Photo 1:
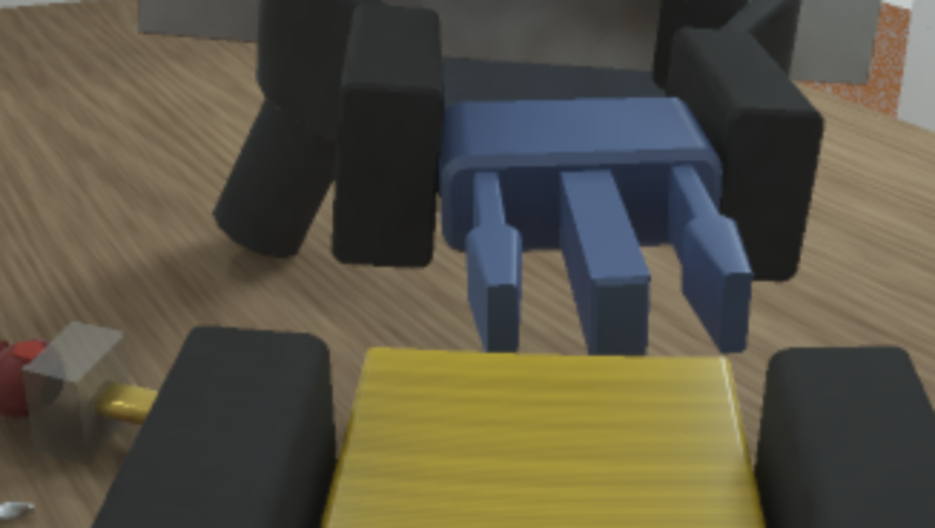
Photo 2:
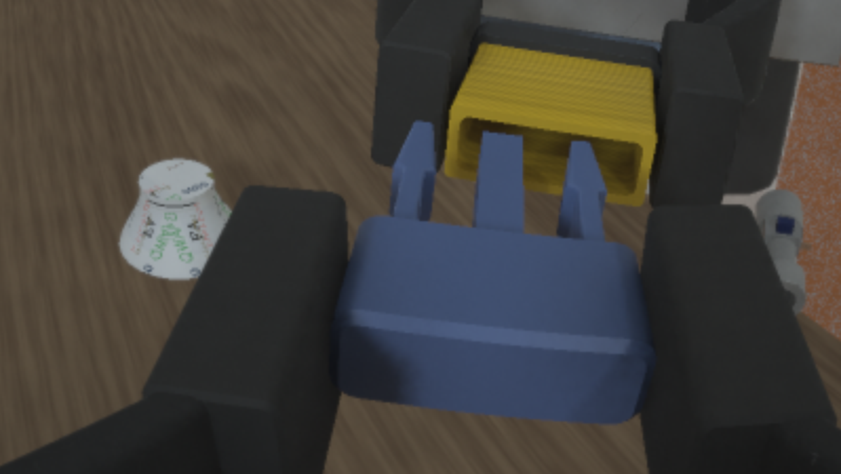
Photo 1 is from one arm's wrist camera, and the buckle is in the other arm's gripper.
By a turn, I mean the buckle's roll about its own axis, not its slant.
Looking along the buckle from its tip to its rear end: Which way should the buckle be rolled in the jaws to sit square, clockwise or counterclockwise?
clockwise
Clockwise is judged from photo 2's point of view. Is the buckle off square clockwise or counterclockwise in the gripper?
clockwise
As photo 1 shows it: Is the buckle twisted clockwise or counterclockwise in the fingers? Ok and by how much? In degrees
counterclockwise, 5.4°
